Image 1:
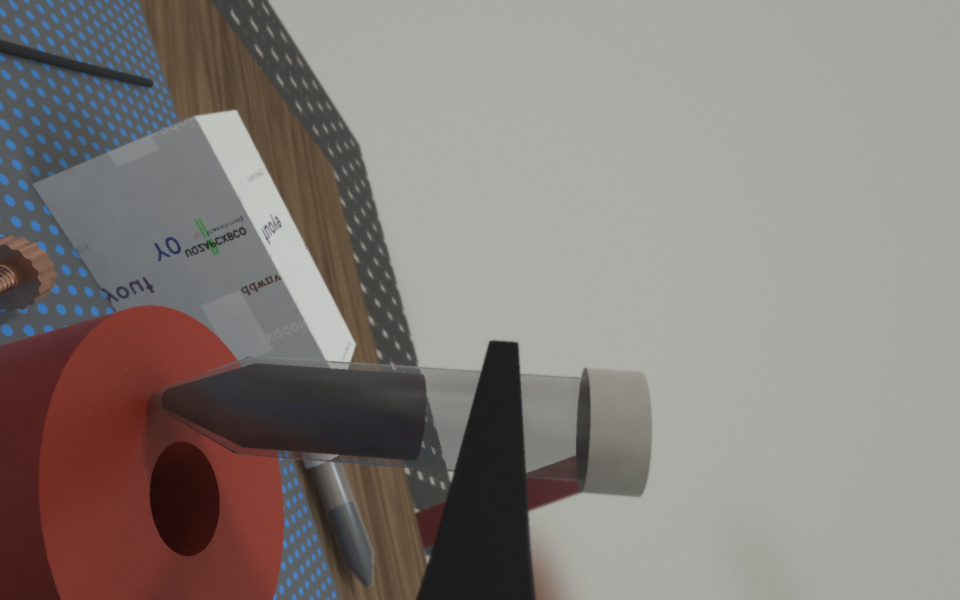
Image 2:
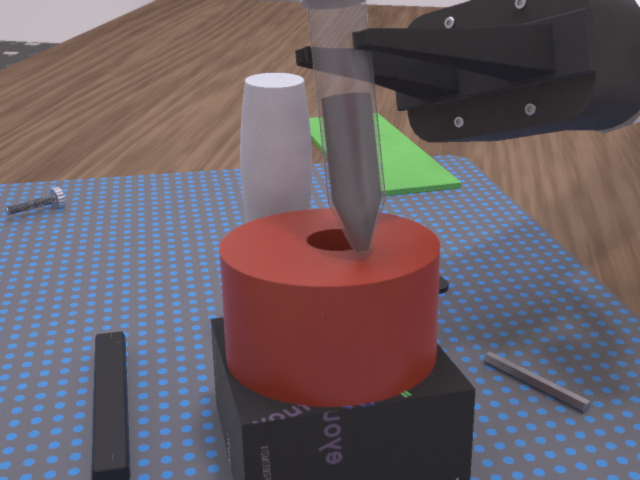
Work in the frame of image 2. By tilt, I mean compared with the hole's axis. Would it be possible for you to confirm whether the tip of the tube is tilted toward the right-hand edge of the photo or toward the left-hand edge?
It is tilted toward the right-hand edge.
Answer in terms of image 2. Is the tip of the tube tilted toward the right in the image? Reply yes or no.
yes
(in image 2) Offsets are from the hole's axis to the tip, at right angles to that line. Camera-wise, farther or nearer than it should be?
Nearer
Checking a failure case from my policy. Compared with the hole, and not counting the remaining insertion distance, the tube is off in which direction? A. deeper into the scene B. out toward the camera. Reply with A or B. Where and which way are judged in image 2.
B
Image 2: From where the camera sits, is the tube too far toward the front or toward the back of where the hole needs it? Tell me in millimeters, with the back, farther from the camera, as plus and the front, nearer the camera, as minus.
-19 mm
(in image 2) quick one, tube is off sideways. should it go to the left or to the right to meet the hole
to the left
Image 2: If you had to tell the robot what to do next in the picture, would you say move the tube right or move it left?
I'd say move it left.
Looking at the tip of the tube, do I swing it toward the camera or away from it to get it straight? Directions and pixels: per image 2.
Away
